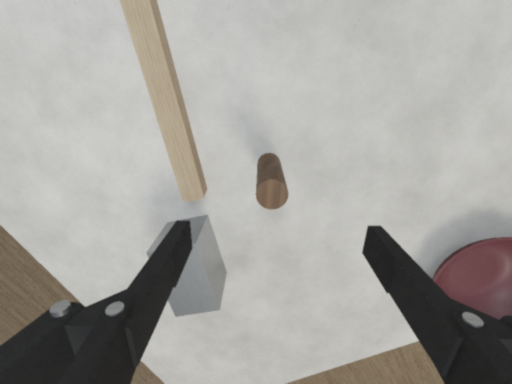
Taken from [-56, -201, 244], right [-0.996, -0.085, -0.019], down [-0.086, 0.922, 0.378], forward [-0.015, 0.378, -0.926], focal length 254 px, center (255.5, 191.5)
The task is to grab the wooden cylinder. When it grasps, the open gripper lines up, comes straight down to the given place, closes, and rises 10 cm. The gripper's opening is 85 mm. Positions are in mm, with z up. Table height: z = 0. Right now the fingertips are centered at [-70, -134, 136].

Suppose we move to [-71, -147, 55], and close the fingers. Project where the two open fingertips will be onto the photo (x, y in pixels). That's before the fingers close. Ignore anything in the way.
[219, 164] and [329, 167]

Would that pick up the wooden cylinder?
No
